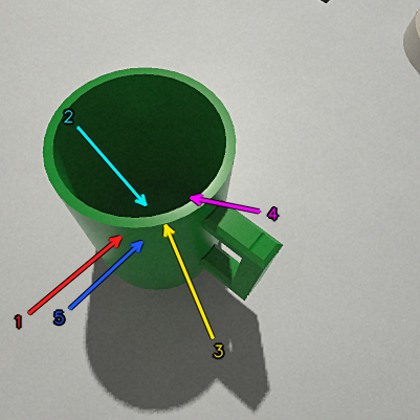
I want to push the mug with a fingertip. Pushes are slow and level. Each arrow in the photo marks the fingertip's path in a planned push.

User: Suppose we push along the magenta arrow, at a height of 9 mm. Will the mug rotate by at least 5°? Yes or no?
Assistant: Yes

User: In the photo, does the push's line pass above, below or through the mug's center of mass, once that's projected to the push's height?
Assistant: Above it

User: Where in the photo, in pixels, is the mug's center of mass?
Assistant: (162, 207)

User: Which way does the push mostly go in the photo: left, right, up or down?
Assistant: left

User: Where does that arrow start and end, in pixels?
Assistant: From (258, 211) to (192, 197)
